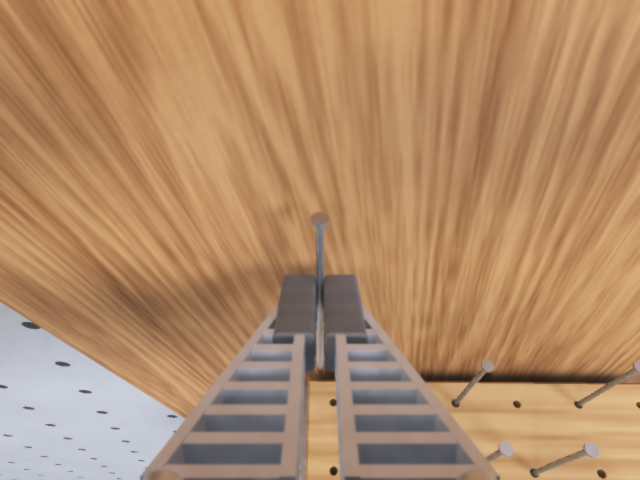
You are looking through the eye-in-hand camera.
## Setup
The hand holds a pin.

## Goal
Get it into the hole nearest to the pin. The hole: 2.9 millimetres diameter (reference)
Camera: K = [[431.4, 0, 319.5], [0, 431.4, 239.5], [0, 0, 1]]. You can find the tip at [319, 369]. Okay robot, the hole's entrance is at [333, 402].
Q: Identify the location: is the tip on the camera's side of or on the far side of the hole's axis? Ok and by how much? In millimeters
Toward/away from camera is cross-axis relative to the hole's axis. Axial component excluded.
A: 3.4 mm to the camera's side

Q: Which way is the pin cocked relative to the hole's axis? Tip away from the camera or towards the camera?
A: towards

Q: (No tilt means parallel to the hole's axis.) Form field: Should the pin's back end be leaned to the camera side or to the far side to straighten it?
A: The back end should be leaned 8.4° to the camera side.

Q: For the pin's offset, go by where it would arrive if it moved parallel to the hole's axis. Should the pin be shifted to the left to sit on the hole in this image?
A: No

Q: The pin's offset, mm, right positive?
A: -5.0 mm

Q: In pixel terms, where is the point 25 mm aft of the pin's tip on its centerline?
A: [319, 324]

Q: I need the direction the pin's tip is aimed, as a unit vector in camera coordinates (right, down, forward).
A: [0.00, 0.70, 0.71]

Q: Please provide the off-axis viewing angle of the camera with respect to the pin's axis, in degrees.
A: 28.1

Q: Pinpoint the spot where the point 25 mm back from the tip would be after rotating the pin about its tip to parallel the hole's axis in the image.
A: [319, 336]

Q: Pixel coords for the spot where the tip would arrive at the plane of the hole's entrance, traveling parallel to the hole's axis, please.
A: [320, 410]
